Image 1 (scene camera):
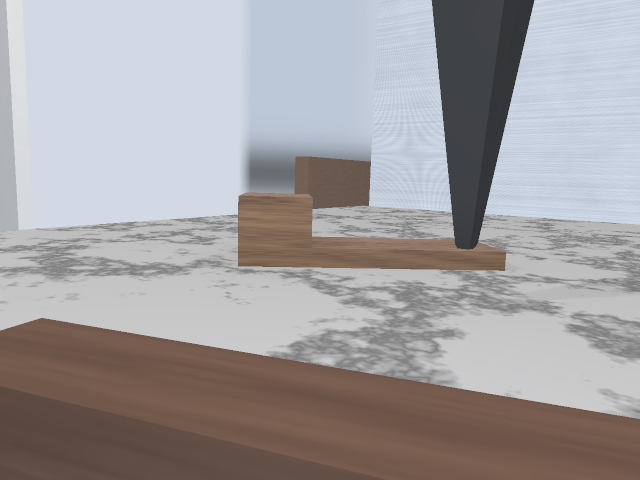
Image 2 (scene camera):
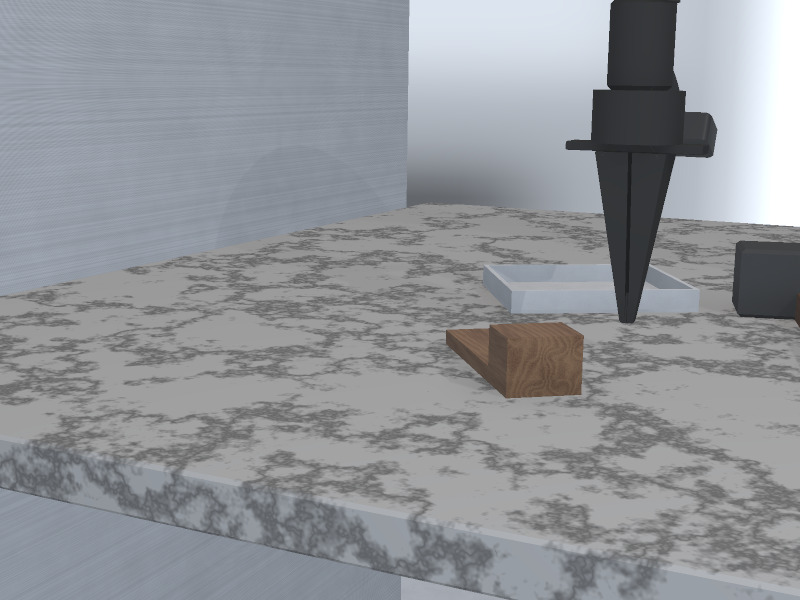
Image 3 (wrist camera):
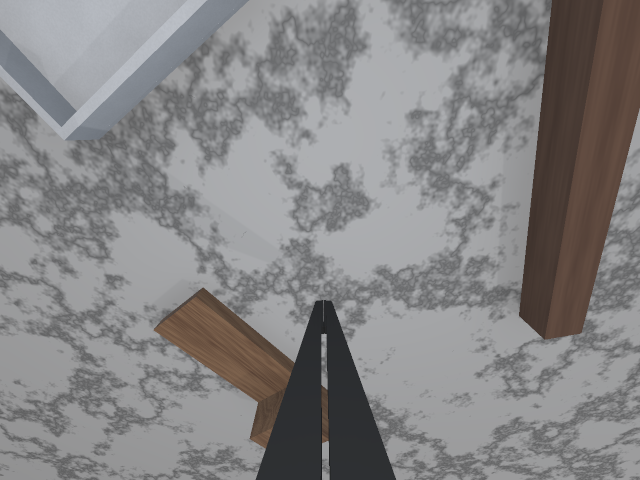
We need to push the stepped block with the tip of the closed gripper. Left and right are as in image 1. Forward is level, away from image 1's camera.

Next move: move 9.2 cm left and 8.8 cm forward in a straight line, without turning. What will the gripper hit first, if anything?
The stepped block
